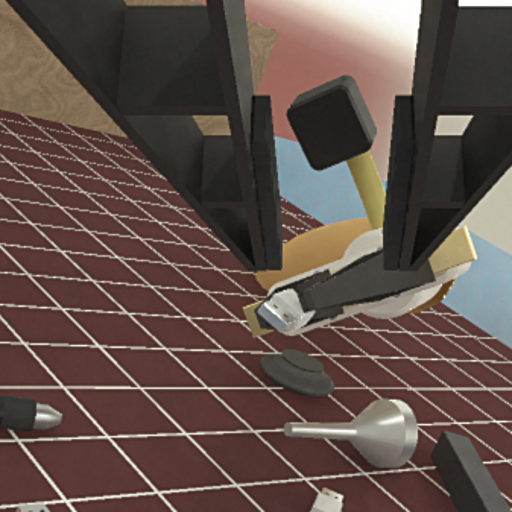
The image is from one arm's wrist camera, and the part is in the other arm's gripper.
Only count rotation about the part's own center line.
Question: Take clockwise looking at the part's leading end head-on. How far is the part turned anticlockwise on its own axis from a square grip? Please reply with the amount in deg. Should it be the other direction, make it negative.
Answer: 30
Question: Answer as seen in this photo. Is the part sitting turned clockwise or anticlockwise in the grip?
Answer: anticlockwise
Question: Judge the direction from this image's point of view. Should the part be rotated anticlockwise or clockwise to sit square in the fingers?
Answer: clockwise
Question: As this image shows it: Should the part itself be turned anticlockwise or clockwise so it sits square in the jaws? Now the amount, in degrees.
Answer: clockwise, 30 degrees
